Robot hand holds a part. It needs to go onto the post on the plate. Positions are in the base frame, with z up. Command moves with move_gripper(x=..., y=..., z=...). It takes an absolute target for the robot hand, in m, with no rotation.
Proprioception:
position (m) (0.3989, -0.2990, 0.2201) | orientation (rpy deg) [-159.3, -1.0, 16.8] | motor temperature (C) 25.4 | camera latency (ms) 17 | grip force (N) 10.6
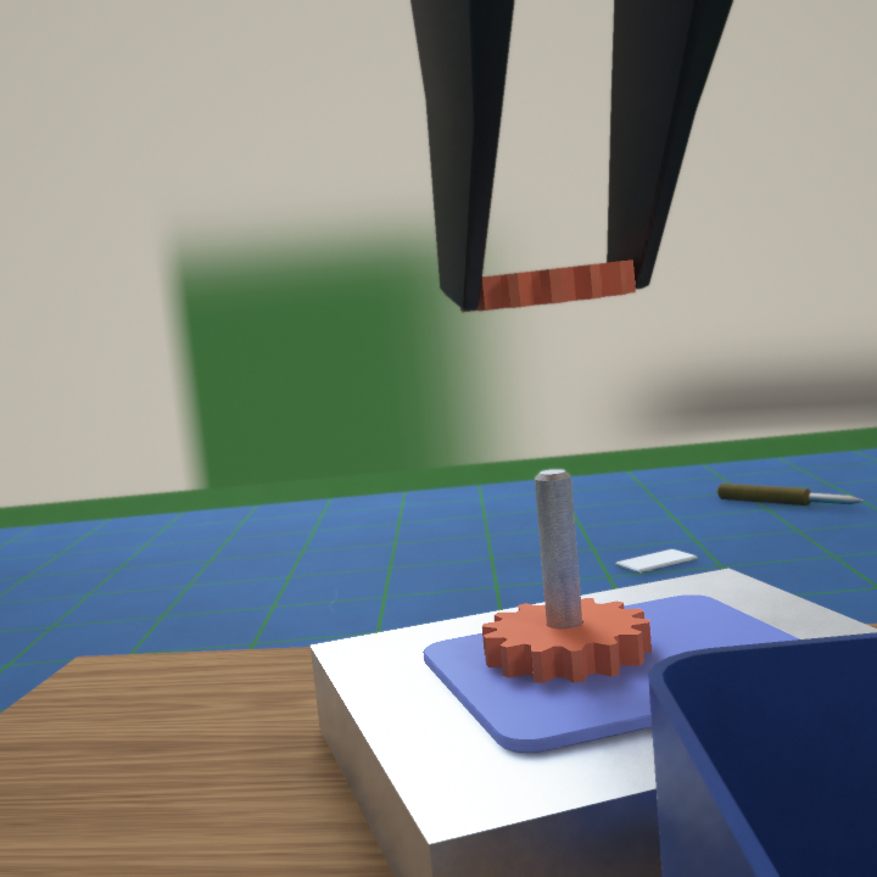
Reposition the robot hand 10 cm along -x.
move_gripper(x=0.2989, y=-0.2990, z=0.2201)
